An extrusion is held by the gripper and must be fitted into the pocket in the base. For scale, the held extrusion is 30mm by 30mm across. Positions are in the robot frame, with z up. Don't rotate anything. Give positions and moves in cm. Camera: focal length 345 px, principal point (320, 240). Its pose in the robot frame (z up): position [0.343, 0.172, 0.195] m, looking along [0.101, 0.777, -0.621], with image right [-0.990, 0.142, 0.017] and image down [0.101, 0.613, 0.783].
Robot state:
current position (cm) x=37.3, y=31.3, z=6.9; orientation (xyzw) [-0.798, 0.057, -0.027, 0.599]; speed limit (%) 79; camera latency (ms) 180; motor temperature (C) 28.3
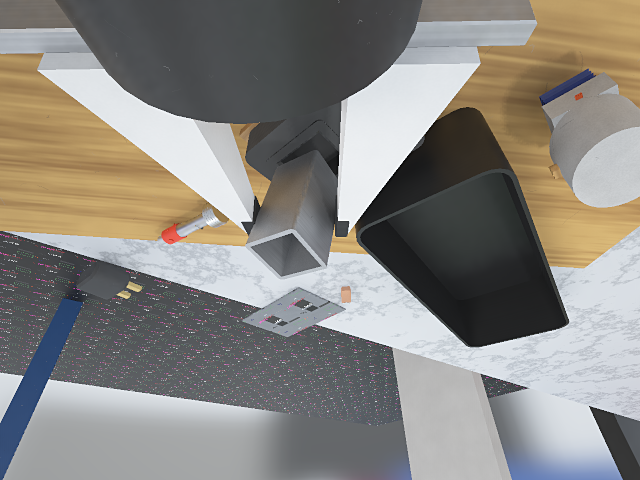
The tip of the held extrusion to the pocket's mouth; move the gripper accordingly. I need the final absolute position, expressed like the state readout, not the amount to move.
x=36.8, y=31.0, z=6.2
